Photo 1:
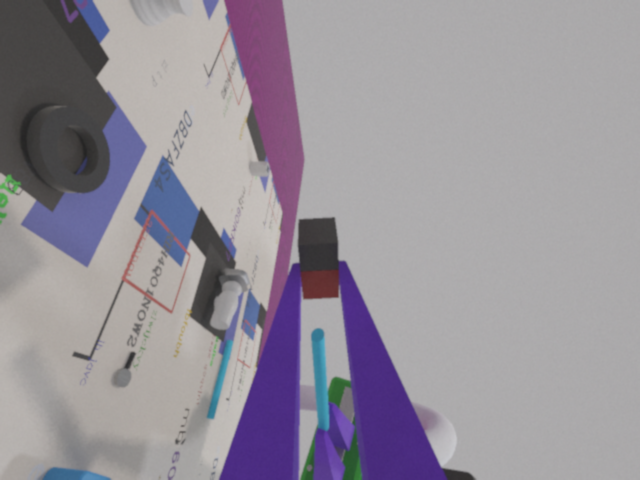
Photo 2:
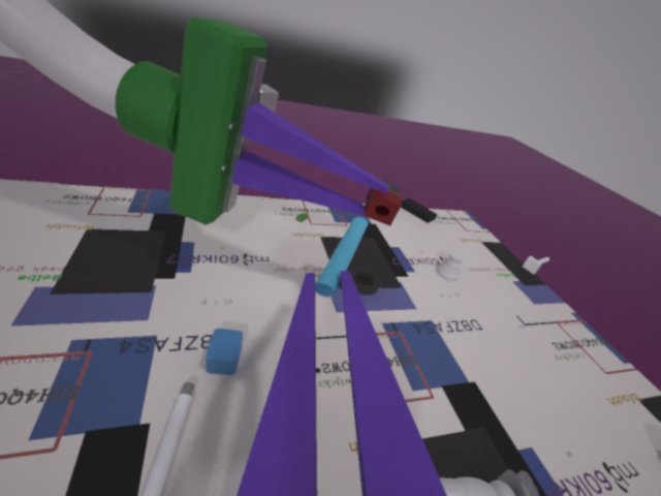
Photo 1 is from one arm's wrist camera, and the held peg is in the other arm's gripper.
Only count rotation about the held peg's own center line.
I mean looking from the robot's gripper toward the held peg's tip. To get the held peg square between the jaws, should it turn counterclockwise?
Yes
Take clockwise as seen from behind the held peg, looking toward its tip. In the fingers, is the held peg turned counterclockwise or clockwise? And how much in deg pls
13° clockwise
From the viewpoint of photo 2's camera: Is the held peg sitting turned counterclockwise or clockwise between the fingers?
Clockwise
